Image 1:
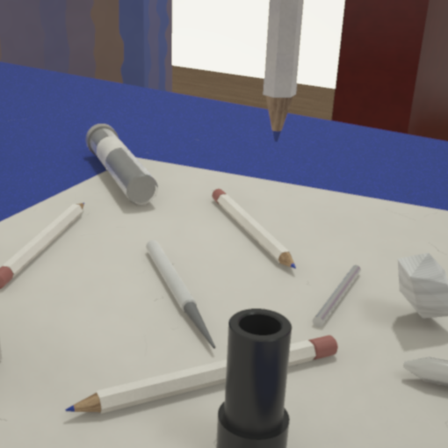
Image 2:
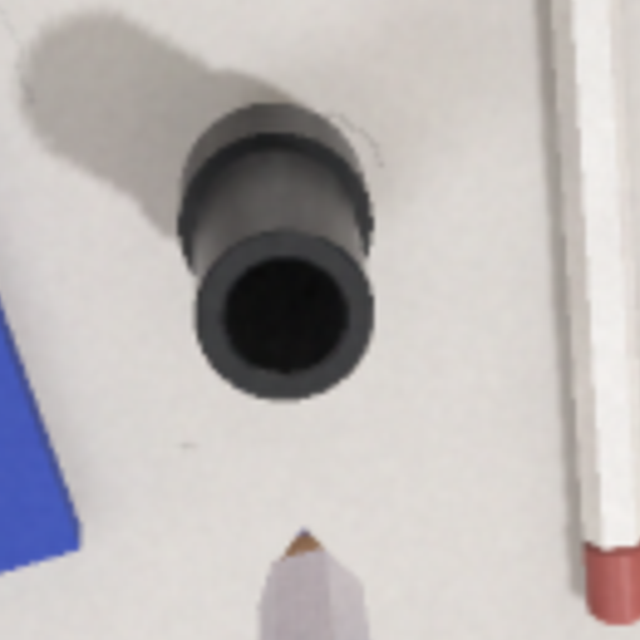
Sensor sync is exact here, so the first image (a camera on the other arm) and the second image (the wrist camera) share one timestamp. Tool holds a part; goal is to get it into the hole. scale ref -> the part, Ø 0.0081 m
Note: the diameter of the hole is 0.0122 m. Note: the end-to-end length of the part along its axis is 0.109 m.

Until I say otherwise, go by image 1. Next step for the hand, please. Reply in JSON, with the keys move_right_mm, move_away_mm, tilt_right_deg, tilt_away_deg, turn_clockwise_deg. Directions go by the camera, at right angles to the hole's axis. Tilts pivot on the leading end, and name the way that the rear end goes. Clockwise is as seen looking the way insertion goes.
{"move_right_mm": -0.7, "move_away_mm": -0.2, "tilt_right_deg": 0, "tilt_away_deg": 0, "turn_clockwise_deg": 0}

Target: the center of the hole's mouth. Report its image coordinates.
x=260, y=323

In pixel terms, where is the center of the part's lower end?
x=276, y=141

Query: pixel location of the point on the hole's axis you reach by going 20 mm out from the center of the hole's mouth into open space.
x=264, y=261

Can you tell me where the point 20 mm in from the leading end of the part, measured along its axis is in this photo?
x=282, y=60

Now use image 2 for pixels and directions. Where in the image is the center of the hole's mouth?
x=284, y=317

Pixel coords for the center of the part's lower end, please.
x=304, y=534

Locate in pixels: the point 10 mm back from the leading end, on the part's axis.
x=308, y=585

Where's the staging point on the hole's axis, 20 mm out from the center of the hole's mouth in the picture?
x=291, y=383

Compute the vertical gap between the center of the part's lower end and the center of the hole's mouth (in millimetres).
53.9

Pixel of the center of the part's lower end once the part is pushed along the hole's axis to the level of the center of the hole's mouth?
x=283, y=324

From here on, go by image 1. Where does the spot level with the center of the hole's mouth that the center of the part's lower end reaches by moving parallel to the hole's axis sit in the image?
x=262, y=323

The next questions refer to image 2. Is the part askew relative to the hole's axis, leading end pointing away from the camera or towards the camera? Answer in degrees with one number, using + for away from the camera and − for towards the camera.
0
